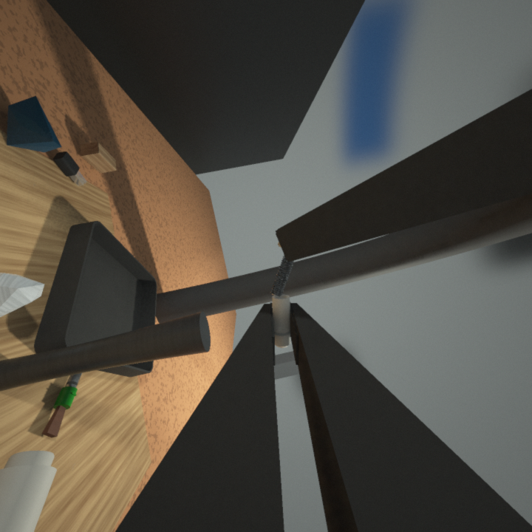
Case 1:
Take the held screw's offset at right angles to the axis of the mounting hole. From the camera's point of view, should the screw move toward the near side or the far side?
Toward the far side.
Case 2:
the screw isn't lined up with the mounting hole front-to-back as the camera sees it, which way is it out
forward, toward the camera
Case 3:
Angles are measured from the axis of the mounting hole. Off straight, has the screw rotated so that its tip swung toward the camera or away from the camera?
Away from the camera
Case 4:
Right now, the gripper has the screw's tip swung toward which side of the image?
Left
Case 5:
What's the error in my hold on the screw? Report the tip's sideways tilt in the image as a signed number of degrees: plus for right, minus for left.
-20°
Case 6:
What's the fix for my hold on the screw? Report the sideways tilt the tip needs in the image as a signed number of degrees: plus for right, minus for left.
20°
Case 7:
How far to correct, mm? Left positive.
-2 mm
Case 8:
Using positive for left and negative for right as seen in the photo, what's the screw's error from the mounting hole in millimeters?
+2 mm
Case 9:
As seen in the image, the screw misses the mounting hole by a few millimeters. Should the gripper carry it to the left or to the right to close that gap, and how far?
To the right, 2 mm
